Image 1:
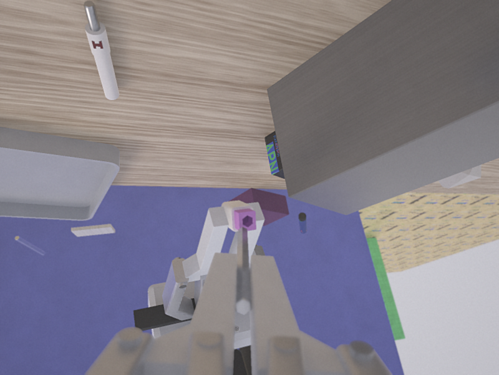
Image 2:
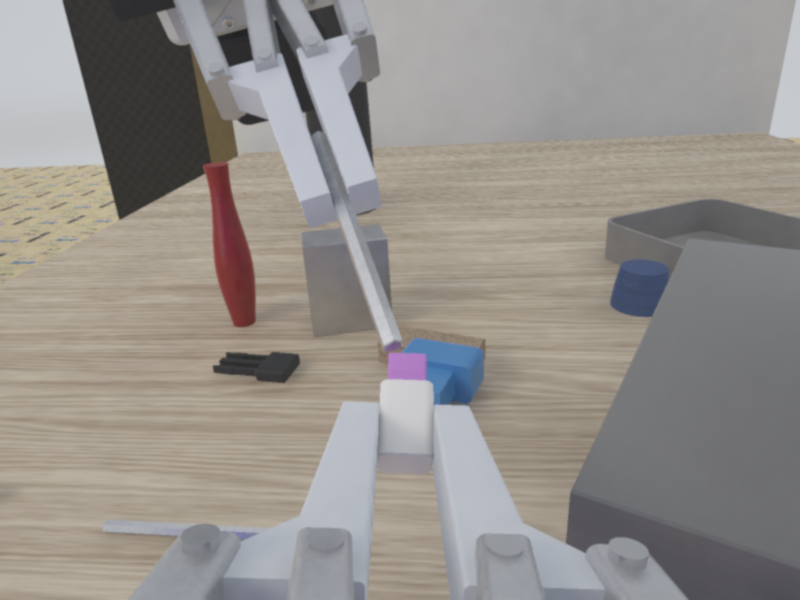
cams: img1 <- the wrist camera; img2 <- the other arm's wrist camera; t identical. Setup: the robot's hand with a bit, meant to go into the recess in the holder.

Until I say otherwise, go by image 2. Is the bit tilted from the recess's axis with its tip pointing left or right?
Right
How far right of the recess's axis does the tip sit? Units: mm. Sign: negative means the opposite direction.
-3.2
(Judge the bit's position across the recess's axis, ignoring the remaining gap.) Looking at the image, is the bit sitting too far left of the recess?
Yes
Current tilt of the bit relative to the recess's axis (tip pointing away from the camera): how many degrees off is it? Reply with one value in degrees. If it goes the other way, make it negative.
+2
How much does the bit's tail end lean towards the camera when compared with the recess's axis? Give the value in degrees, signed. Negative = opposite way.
+2
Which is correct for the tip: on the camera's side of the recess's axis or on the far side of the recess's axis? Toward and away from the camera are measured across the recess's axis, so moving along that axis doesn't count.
Camera's side
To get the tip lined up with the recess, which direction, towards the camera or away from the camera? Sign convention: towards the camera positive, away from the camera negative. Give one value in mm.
-4.2
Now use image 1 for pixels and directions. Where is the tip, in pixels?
(242, 231)
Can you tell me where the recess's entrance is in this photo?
(247, 221)
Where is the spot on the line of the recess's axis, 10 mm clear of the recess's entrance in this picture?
(255, 225)
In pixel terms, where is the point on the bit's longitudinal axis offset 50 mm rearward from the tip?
(243, 275)
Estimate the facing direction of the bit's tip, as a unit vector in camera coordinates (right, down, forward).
[-0.02, -0.18, 0.98]
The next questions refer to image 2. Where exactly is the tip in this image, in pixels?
(393, 346)
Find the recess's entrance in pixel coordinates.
(406, 363)
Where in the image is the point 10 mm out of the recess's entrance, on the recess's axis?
(407, 326)
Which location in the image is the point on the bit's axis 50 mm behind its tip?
(337, 189)
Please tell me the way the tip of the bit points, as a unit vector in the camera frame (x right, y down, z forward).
[0.31, 0.81, -0.49]
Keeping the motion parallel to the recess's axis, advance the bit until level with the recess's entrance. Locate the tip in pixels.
(392, 353)
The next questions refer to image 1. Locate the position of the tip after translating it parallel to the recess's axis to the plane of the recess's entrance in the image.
(241, 230)
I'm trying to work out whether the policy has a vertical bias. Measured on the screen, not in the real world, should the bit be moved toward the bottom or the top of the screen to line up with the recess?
Top
